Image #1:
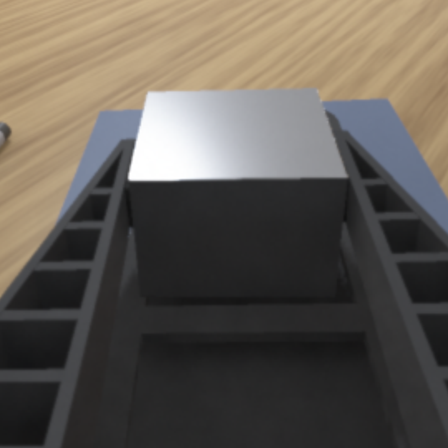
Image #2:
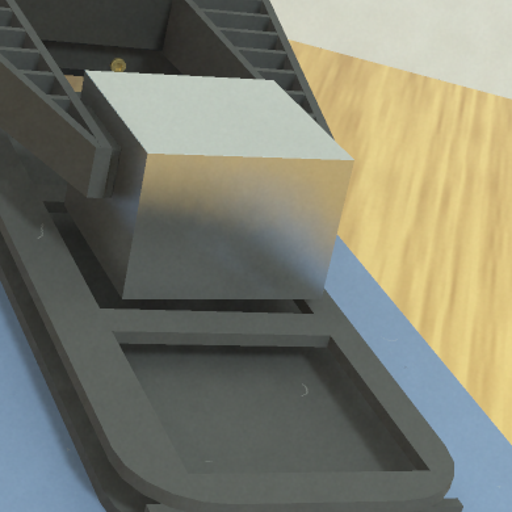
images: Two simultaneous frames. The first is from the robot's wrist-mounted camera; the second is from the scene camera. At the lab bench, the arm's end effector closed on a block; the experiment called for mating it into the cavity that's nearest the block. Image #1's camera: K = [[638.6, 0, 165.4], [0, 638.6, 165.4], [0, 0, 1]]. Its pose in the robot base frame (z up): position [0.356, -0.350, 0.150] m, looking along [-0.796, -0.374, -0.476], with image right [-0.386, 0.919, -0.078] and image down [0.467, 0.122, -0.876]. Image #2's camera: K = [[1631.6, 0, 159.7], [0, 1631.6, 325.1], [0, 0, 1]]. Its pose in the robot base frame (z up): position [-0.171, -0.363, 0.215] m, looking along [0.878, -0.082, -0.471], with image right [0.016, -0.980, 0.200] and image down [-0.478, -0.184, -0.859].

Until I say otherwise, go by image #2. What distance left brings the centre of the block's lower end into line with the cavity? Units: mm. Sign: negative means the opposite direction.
3
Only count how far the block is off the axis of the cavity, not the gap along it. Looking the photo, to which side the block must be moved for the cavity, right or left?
Left
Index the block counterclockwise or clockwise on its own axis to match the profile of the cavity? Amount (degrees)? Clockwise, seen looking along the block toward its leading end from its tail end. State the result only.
0°
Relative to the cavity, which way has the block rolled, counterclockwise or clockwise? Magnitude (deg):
0°
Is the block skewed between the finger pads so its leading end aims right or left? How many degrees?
right, 2°
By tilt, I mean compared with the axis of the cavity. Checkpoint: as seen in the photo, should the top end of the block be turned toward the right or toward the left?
right
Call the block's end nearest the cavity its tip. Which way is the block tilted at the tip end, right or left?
Right
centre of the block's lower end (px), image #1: (233, 238)
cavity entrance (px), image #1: (245, 243)
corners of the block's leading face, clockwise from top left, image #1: (154, 192), (309, 190), (335, 297), (140, 296)
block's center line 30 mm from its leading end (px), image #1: (233, 152)
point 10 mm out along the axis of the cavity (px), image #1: (244, 215)
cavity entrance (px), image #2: (174, 255)
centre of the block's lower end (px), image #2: (188, 251)
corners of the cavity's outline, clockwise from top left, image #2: (42, 200), (237, 210), (314, 313), (99, 308)
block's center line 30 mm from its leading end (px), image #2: (210, 142)
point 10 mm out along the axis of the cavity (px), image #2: (182, 220)
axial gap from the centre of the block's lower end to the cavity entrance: 2 mm
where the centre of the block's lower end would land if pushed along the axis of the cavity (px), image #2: (187, 256)
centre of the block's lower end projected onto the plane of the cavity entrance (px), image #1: (233, 242)
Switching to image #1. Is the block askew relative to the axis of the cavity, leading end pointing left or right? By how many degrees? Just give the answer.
left, 2°
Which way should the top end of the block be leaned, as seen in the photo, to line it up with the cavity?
Left
